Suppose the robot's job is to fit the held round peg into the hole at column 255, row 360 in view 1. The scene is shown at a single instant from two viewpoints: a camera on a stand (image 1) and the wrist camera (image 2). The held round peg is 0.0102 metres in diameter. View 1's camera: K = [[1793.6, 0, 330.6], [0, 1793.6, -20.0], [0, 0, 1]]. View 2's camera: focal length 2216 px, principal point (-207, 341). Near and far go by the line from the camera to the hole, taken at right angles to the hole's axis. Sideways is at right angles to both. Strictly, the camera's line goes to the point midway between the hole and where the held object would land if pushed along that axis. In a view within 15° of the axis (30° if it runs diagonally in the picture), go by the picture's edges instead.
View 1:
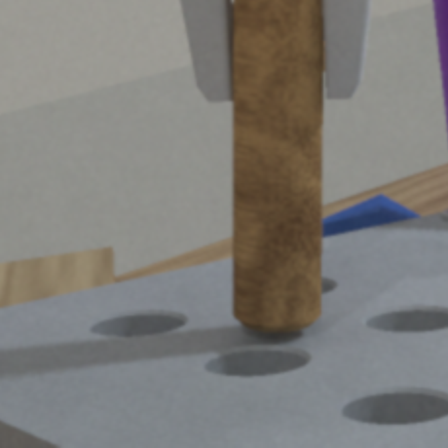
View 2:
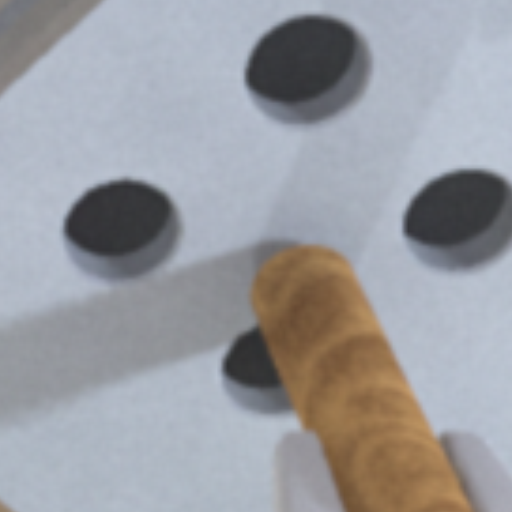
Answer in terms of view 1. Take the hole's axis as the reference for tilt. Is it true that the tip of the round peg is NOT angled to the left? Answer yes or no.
no
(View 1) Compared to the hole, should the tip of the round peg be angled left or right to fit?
Right.
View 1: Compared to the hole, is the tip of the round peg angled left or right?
Left.
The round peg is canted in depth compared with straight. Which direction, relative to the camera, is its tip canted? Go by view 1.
Away from the camera
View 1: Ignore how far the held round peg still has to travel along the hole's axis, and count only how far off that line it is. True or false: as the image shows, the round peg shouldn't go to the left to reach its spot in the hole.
False
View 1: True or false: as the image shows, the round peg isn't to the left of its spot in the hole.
True
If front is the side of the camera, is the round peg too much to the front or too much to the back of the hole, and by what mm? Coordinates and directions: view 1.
Too much to the back, 11 mm.
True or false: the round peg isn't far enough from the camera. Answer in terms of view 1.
False
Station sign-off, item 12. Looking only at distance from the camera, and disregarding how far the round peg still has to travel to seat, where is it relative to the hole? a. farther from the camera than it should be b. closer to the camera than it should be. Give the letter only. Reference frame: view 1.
a
